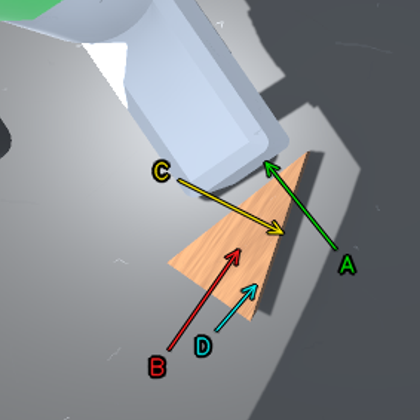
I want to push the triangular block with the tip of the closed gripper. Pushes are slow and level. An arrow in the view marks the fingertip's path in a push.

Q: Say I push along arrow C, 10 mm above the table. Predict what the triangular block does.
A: It slides, and turns clockwise by about 30° (seen from above).
